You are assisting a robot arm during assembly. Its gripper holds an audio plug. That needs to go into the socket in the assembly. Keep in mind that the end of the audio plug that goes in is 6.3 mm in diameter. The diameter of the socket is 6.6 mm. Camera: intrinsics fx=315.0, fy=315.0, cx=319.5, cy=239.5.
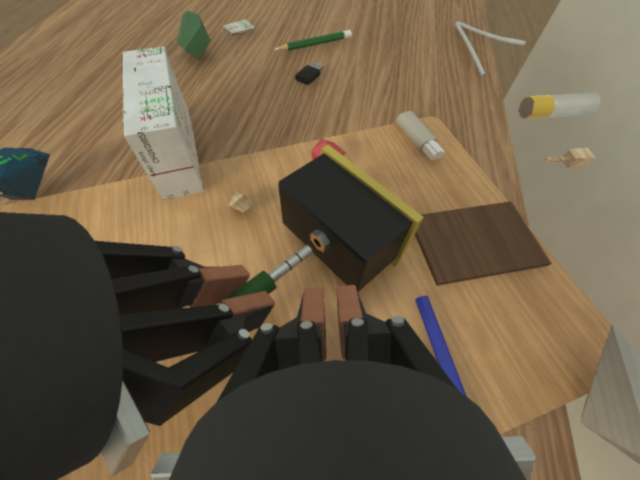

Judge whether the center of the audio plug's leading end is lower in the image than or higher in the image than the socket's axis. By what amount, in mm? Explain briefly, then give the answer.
Tip at (310, 248), socket at (317, 242)
Gap along the axis ≈ 5.7 mm
Pushed straight in, it lands at (317, 243)
Its miss has a component of 0.0 px toward the bottom of the picture
Scale that way ≈ 1.68 px/mm
Offset = 0.0 / 1.68 = 0.0 mm
So: 0.0 mm
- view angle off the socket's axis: 68°
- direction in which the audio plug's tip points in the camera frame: [0.74, -0.56, 0.38]
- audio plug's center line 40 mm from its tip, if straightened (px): (254, 290)
